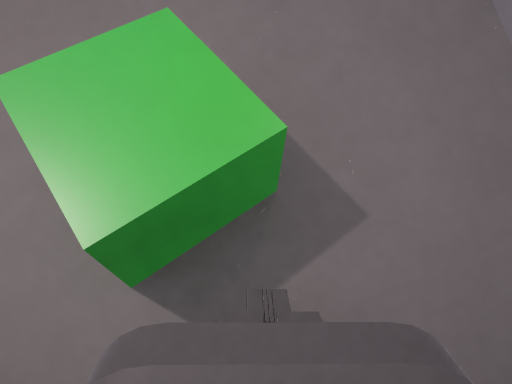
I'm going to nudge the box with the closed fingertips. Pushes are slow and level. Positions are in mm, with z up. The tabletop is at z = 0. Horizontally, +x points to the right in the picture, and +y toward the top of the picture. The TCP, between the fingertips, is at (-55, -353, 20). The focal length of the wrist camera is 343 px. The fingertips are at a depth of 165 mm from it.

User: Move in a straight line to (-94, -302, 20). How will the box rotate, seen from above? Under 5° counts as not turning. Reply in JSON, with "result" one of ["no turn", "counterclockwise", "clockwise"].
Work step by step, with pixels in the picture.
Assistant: The push goes from (266, 299) to (193, 203).
In the picture, it goes mostly up.
The center of mass is at (150, 141). Projected to the push's height, it's at (154, 153).
The push's line passes through the center of mass.
Pushing up, through the center of mass, slides it with almost no turn.
Answer: {"result": "no turn"}
